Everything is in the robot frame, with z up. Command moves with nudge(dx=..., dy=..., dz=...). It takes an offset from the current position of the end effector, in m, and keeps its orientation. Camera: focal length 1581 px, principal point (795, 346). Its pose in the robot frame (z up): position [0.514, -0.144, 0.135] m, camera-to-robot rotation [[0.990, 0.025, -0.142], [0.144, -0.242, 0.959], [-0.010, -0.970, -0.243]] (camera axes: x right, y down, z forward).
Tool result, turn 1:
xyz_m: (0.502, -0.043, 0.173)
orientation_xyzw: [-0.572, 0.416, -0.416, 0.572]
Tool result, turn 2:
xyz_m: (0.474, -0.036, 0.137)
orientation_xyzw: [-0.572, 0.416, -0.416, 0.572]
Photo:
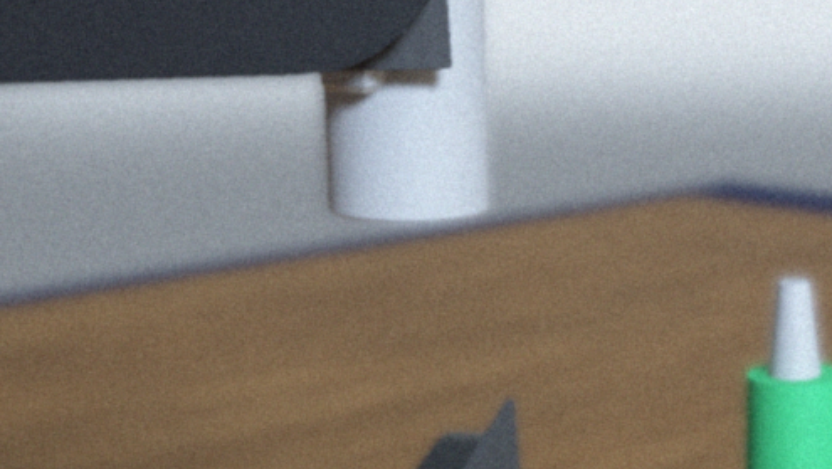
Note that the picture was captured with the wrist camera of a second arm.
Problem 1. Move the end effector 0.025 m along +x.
nudge(dx=0.025, dy=0.000, dz=0.000)

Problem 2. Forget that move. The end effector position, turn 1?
(0.502, -0.043, 0.173)

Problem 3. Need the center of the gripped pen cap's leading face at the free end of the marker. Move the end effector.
nudge(dx=0.025, dy=0.018, dz=-0.008)
